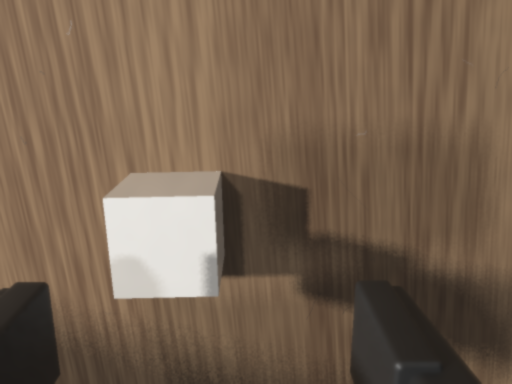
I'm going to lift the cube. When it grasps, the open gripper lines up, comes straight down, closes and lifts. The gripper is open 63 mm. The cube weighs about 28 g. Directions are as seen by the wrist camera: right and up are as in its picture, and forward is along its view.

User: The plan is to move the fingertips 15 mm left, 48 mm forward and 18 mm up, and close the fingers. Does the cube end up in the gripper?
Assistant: Yes.

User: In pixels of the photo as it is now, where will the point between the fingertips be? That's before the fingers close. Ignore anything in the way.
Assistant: (172, 227)

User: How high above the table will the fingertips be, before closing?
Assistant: 20 mm

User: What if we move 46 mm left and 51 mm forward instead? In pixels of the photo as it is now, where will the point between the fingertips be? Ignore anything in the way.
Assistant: (78, 282)

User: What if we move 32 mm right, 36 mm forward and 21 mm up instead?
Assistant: (328, 219)

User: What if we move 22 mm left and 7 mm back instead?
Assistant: (86, 340)
